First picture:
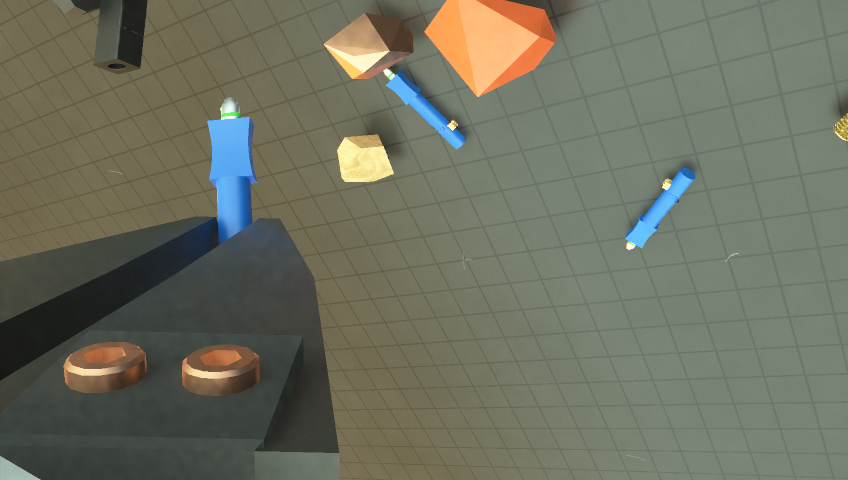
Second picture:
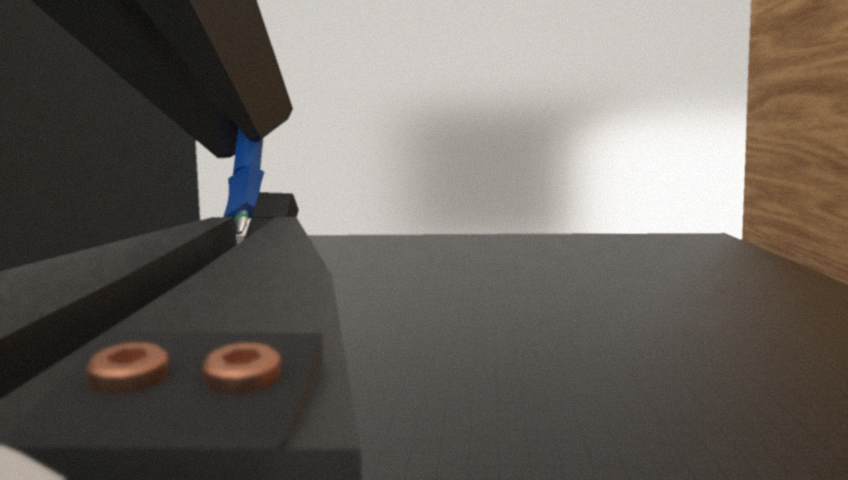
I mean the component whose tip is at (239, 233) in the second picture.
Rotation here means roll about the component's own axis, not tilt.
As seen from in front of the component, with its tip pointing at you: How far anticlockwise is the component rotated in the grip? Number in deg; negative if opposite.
0
